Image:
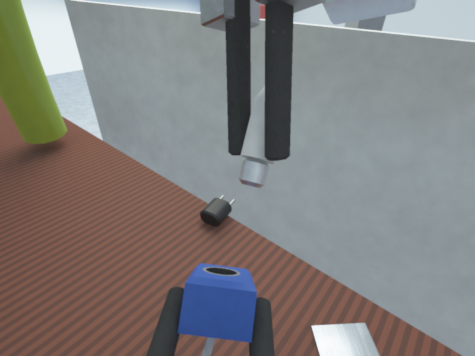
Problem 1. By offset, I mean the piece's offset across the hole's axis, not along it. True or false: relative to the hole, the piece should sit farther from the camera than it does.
False

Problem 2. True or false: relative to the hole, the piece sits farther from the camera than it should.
True

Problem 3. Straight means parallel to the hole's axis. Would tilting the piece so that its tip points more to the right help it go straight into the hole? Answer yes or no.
yes

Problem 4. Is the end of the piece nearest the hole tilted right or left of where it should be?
left

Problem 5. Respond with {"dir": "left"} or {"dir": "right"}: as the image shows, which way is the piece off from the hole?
{"dir": "right"}

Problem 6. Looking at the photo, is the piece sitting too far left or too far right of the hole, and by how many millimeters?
Too far right, 8.9 mm

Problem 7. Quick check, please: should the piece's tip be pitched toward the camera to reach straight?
Yes
